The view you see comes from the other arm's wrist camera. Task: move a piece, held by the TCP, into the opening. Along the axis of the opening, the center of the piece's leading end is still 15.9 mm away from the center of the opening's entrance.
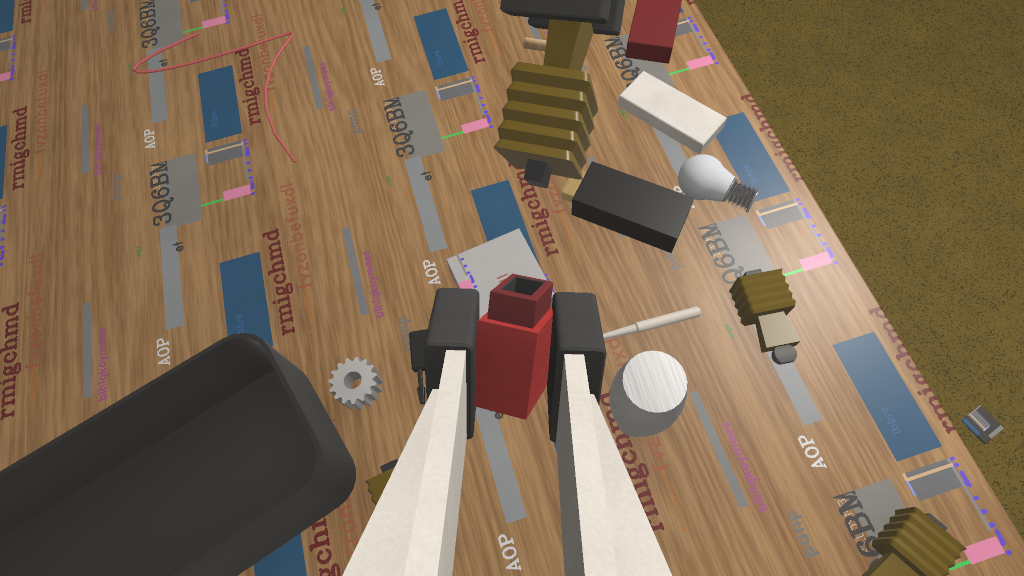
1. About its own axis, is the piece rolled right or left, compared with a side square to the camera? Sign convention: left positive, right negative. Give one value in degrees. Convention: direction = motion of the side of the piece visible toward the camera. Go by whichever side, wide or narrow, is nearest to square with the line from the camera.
13
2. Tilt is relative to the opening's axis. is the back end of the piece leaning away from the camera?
yes
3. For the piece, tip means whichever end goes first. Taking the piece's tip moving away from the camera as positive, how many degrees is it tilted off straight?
-16°
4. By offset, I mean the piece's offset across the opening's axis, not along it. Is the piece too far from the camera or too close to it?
Too far from the camera, by 44.1 mm.
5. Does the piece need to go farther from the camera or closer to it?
Closer to the camera, by 44.1 mm.
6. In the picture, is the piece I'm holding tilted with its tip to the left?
Yes
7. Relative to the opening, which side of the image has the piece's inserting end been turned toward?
Left
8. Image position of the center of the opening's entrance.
(523, 285)
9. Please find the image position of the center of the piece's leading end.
(535, 183)
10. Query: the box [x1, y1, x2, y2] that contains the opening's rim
[501, 276, 544, 295]
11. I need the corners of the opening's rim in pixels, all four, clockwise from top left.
(501, 289), (516, 276), (544, 281), (530, 295)
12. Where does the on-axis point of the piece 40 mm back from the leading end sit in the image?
(567, 42)
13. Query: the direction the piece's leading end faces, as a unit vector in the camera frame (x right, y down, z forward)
[-0.22, 0.97, 0.03]
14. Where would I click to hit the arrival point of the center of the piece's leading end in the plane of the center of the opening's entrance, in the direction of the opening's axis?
(529, 239)
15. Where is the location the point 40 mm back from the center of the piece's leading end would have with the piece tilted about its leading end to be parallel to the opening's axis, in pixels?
(554, 30)
